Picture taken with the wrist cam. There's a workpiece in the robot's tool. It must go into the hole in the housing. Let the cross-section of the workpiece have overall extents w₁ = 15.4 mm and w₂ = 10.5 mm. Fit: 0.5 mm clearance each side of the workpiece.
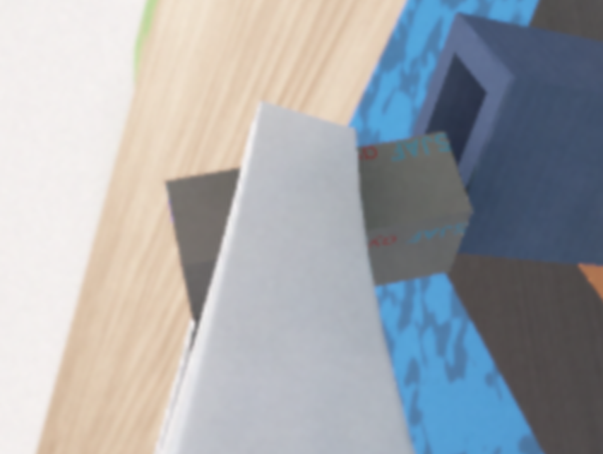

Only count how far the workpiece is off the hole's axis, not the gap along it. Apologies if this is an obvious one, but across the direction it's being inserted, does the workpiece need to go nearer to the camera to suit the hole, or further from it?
further

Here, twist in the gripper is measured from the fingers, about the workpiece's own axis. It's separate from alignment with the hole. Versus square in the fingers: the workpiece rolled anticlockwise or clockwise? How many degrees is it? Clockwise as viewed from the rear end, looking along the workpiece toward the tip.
18 deg clockwise

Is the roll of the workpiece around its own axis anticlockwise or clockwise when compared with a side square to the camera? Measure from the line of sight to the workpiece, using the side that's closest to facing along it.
Anticlockwise

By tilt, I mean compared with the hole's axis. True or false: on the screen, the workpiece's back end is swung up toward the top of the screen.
False

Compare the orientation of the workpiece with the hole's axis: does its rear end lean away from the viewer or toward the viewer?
Away

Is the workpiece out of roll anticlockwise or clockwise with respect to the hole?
Clockwise
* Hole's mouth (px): [448, 129]
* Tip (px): [447, 204]
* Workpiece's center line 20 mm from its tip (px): [281, 236]
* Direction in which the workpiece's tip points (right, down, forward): [0.96, -0.19, 0.19]
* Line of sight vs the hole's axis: 64 deg
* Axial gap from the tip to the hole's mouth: 3.2 mm
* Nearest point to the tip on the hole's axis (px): [425, 126]
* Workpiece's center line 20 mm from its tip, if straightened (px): [286, 185]
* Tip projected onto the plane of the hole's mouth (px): [471, 207]
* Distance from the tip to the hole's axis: 12.8 mm
